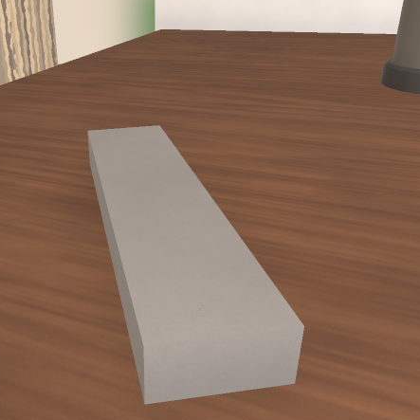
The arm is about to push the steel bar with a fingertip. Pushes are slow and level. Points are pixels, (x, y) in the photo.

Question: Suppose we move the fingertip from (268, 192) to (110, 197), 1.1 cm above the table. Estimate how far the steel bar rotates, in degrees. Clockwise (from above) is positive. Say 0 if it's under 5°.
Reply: -25
